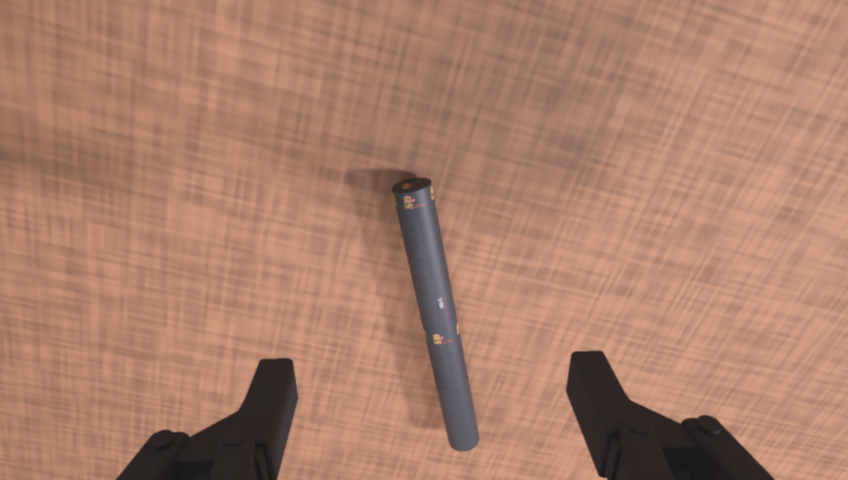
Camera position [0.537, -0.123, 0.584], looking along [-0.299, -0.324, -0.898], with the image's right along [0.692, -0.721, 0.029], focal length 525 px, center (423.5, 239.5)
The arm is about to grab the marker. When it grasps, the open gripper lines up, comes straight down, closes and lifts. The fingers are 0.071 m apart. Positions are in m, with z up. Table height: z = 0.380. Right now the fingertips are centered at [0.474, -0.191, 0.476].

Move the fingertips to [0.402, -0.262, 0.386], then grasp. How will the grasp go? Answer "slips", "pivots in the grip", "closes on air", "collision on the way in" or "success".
success

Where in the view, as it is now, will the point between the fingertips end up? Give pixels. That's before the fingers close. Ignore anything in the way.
[425, 412]
